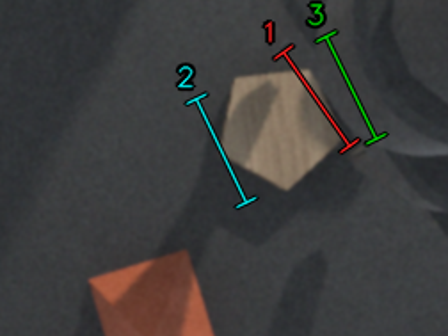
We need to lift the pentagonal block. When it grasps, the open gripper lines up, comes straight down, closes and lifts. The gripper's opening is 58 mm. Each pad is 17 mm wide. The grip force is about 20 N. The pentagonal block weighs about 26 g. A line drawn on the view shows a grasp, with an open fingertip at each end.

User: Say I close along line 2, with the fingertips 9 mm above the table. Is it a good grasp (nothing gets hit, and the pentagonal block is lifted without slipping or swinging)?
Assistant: No.
